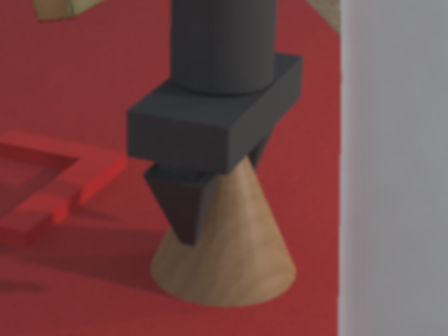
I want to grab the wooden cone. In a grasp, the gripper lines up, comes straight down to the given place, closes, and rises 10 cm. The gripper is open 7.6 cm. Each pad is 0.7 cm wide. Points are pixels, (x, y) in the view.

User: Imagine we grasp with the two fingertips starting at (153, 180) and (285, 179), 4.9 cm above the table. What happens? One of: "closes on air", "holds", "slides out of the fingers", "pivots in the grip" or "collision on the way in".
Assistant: slides out of the fingers
